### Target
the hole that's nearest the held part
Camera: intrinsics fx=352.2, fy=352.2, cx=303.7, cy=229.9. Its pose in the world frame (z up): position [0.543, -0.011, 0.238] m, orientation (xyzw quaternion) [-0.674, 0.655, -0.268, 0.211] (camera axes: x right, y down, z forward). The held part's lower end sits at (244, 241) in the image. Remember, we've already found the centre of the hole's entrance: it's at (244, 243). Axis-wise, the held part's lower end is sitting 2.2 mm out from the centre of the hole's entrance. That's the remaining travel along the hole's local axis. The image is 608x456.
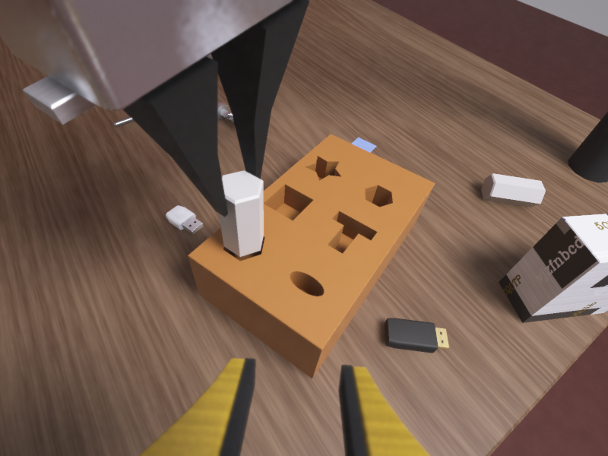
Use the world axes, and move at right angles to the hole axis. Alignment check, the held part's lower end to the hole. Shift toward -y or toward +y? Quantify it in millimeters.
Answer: 0 mm
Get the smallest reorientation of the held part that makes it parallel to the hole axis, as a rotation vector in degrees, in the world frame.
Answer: [0, 0, 0]
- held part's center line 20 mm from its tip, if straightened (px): (242, 221)
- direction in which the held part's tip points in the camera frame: [-0.08, 0.64, 0.76]
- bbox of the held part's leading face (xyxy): [226, 227, 261, 255]
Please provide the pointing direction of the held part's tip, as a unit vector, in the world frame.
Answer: [-0.01, 0.00, -1.00]
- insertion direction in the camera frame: [-0.09, 0.64, 0.77]
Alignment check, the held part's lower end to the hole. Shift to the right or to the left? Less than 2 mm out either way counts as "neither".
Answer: neither
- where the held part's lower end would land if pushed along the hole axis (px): (244, 243)
